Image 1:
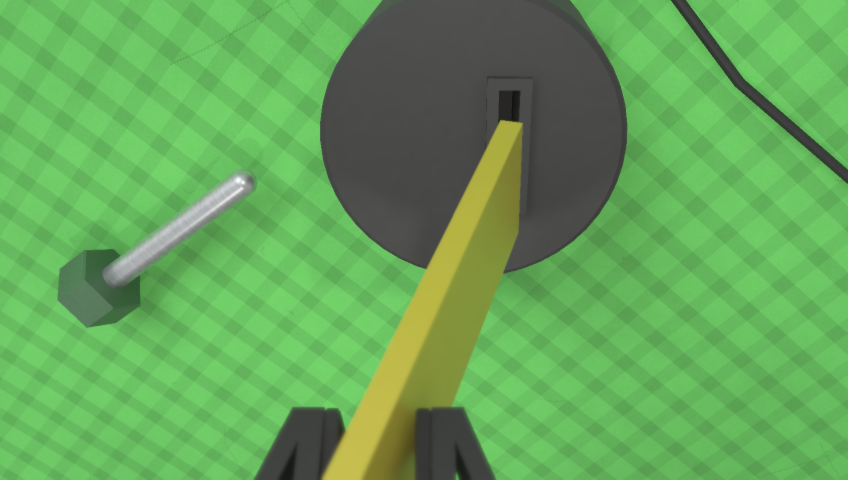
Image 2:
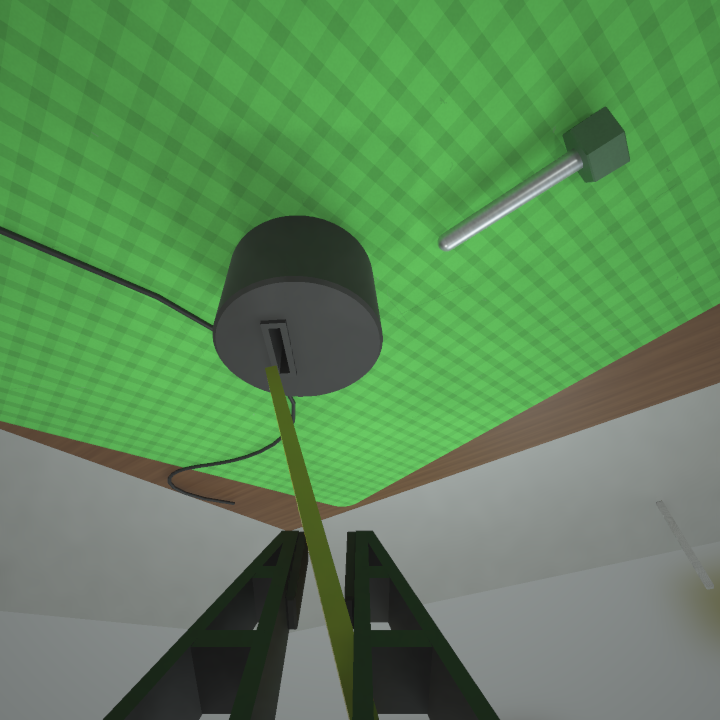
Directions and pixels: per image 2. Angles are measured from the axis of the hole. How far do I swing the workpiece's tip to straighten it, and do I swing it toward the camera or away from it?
17°, toward the camera
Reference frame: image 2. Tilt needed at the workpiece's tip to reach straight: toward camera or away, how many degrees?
Toward, 17°
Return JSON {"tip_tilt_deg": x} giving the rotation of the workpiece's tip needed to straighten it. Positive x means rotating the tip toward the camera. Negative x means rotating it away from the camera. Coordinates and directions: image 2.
{"tip_tilt_deg": 17}
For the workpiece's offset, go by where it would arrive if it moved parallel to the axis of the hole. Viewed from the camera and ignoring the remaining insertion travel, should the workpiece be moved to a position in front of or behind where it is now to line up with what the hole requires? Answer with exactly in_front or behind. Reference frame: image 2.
in_front
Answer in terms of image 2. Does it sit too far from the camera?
Yes.
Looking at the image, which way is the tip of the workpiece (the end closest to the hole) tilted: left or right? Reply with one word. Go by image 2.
left
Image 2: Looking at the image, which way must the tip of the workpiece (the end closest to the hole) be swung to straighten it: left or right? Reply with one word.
right
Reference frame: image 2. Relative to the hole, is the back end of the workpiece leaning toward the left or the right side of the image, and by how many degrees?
Toward the right side, 12 degrees
